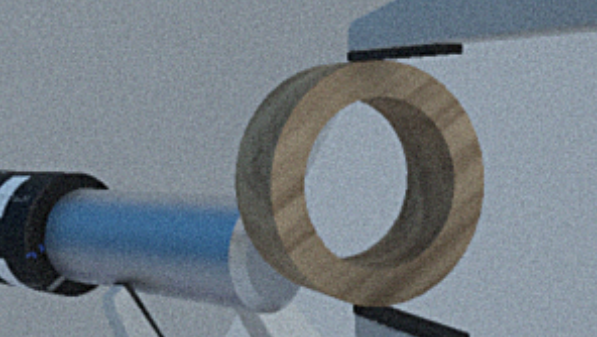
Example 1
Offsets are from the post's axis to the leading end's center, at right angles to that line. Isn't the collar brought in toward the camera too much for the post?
Yes
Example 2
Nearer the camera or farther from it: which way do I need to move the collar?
Farther from it.
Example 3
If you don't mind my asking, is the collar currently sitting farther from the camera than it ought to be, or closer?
closer
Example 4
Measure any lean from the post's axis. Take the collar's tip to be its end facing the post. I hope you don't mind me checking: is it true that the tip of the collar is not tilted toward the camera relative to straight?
Yes
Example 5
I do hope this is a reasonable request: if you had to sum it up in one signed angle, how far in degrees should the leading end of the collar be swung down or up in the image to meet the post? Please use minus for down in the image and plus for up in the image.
-5°
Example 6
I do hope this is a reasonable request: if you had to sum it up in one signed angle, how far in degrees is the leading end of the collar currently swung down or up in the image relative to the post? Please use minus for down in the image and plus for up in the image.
+5°
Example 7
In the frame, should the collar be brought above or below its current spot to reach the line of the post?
Below
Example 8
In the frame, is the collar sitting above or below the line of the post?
Above
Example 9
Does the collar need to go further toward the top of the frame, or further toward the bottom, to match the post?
Further toward the bottom
